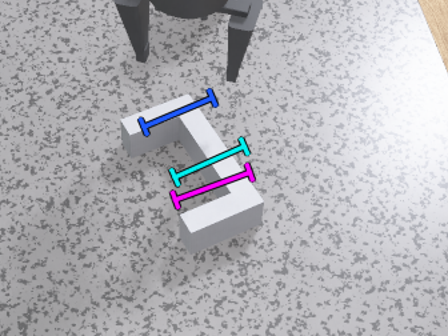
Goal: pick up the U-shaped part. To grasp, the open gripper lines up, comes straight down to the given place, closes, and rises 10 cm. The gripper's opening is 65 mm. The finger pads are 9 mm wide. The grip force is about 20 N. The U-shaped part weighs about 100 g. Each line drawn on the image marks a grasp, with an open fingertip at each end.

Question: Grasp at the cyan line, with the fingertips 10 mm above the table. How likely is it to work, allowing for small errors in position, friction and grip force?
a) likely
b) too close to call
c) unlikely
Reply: a
